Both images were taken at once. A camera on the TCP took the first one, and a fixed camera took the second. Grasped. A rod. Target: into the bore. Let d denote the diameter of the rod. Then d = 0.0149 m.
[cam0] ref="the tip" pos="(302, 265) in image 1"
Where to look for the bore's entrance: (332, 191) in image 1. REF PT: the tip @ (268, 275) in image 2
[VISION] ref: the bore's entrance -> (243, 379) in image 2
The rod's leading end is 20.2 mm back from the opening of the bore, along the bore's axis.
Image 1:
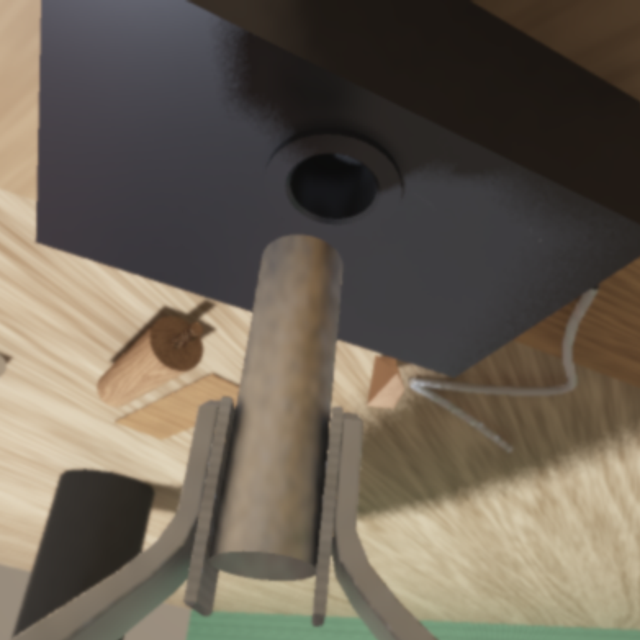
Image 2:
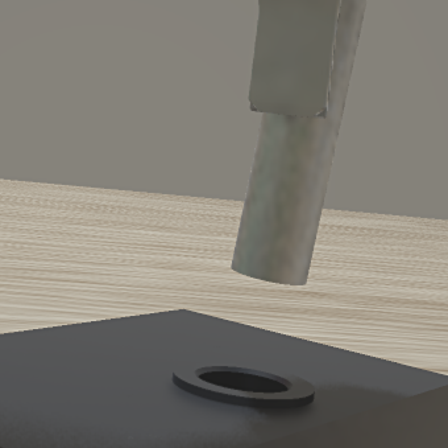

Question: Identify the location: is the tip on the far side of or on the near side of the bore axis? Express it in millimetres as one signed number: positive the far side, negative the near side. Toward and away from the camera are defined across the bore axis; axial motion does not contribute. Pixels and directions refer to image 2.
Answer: 3.6
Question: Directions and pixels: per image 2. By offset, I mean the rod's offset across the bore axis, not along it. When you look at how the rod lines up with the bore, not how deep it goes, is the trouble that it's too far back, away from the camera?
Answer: Yes
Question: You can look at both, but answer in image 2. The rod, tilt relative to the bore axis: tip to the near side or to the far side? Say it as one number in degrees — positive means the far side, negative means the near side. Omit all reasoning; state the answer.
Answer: 1
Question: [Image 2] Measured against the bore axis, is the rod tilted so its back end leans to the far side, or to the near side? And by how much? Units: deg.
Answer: 1° to the near side
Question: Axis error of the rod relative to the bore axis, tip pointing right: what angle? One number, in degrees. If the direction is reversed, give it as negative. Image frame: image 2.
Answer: -5
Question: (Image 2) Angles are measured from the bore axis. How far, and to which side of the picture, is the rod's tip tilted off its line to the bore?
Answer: 5° to the left
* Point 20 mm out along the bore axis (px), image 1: (323, 272)
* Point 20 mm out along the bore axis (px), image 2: (256, 277)
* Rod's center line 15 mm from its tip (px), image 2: (284, 199)
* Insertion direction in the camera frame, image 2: [-0.11, 0.99, 0.10]
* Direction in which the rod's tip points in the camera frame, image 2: [-0.18, 0.97, 0.13]
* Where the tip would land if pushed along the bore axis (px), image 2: (255, 376)
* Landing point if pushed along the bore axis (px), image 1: (313, 183)
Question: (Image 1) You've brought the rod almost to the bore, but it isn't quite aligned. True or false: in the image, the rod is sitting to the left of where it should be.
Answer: True
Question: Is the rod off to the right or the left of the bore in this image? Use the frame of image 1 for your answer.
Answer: The left
